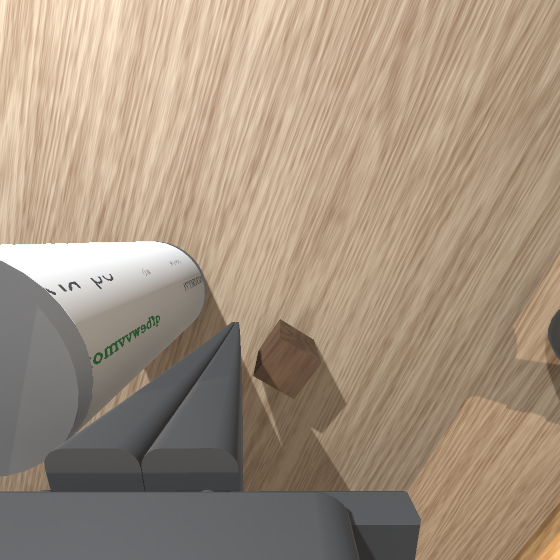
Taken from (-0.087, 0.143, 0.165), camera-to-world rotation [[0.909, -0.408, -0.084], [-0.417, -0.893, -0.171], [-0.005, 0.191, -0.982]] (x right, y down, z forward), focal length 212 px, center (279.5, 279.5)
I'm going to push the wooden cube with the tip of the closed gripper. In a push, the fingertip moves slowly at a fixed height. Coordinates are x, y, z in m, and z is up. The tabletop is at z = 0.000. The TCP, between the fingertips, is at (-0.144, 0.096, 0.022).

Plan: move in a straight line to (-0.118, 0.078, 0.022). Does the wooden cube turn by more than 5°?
Yes

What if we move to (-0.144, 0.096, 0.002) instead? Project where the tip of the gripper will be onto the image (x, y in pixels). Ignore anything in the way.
(241, 321)
